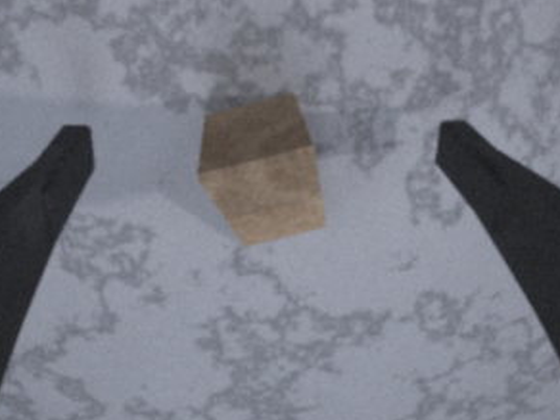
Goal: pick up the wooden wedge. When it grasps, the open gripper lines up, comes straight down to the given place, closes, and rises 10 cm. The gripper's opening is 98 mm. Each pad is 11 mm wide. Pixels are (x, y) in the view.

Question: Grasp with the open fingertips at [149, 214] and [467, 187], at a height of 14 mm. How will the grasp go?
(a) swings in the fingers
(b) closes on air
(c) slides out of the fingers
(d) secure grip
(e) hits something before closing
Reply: d
